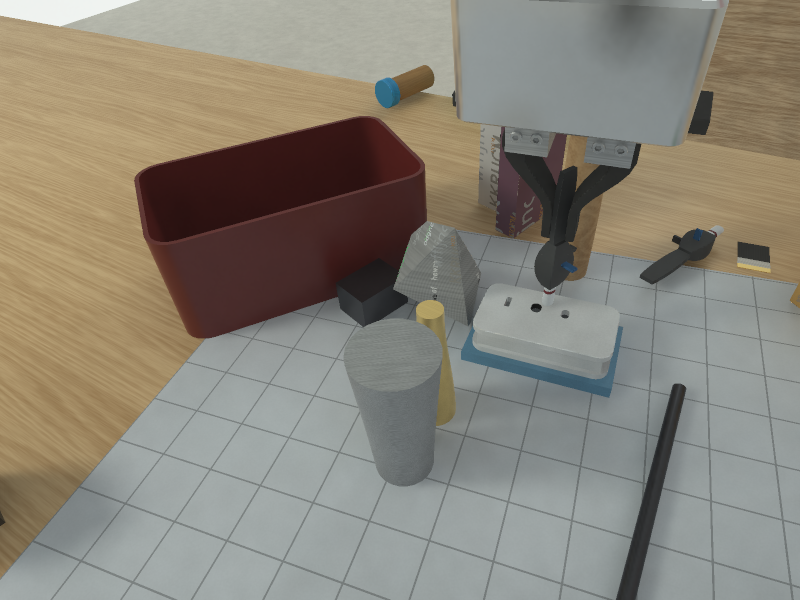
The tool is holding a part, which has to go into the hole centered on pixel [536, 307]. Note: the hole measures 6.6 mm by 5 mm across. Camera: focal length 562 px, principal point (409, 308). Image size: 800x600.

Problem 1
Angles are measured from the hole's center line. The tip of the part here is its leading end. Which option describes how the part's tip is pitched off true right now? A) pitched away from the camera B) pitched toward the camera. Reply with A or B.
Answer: B
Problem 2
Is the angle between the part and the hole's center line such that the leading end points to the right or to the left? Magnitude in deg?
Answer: 0 deg
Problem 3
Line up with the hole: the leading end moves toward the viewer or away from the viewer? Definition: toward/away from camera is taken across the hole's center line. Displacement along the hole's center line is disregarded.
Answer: Toward
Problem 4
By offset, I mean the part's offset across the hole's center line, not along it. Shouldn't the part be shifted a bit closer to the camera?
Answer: Yes
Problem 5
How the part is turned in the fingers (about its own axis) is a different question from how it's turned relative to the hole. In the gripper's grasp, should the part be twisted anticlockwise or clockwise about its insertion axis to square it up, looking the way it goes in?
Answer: Anticlockwise
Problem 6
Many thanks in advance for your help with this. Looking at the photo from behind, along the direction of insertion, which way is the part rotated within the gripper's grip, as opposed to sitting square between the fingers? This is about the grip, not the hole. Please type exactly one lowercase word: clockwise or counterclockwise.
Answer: clockwise
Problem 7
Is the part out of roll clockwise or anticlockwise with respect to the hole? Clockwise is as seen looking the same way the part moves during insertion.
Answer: Clockwise
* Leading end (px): (547, 302)
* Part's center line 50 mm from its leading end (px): (561, 218)
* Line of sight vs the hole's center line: 48 deg
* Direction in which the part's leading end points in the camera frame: [0.04, 0.76, 0.65]
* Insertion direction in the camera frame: [0.05, 0.73, 0.68]
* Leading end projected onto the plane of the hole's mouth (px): (547, 304)
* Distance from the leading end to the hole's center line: 6 mm
